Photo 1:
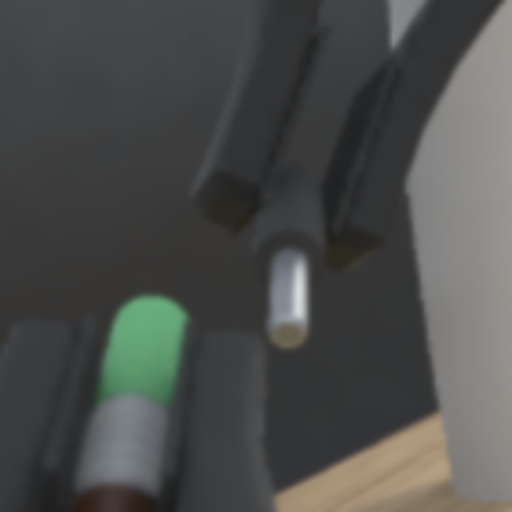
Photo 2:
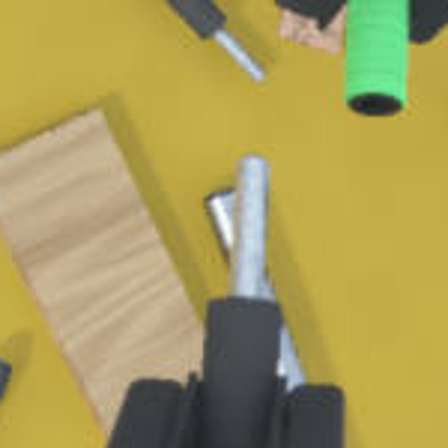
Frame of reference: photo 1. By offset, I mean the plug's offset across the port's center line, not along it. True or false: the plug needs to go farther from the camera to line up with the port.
False
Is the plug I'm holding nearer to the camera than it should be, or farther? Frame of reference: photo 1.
It's farther than it should be.
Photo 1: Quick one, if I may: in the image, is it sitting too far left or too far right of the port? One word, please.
right
